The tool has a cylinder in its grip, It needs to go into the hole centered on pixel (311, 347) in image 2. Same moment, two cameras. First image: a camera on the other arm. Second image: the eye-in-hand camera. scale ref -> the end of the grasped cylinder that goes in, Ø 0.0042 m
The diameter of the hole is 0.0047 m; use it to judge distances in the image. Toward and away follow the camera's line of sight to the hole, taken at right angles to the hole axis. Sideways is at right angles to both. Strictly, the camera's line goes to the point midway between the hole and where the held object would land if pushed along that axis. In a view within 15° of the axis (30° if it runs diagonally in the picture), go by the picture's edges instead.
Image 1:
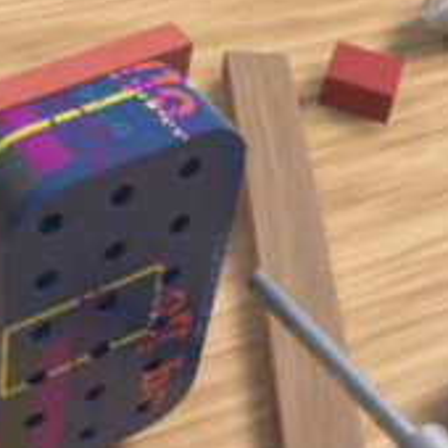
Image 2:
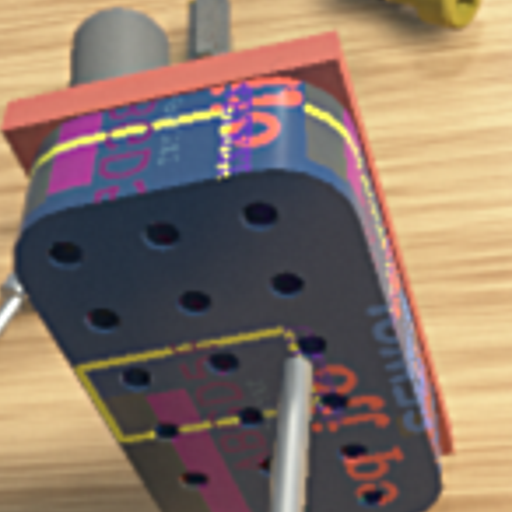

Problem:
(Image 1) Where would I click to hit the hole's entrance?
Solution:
(170, 277)
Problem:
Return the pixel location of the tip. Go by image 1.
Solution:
(255, 278)
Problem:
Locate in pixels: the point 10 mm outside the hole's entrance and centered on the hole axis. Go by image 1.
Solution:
(200, 312)
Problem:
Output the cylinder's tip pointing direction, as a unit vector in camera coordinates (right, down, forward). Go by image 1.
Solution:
[-0.46, -0.56, 0.69]
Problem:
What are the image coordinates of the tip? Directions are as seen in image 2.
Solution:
(296, 369)
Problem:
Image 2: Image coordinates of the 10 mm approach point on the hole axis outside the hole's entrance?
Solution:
(312, 397)
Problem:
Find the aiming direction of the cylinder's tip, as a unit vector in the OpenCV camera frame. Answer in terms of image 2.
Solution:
[0.01, -0.64, 0.77]
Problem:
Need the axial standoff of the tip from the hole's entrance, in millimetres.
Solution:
19 mm
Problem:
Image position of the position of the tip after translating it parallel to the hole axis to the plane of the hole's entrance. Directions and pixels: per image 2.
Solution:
(296, 267)
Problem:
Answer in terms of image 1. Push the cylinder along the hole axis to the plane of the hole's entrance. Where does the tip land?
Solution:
(192, 209)
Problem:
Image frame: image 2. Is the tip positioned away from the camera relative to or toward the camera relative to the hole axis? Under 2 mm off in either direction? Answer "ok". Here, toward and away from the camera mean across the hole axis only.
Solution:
Toward
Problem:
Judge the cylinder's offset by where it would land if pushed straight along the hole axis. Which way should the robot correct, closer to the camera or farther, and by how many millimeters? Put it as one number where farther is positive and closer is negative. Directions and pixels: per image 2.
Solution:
+17 mm
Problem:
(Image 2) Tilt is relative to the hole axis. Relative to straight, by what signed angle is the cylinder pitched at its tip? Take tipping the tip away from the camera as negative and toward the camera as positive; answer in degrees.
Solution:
-5.1°
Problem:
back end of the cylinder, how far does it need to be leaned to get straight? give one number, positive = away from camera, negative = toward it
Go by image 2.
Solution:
+5.1°
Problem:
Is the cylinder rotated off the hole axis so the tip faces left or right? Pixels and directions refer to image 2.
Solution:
Right
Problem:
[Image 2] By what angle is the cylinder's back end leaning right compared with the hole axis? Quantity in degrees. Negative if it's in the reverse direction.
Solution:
-3.3
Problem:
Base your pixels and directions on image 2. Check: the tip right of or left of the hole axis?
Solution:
Left
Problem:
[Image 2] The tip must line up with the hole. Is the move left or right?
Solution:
Right
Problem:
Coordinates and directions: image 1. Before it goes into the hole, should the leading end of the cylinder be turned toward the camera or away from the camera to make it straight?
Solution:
toward
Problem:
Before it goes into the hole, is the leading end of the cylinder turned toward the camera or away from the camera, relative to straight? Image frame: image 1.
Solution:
away
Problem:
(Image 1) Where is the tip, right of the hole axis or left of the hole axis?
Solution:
Right
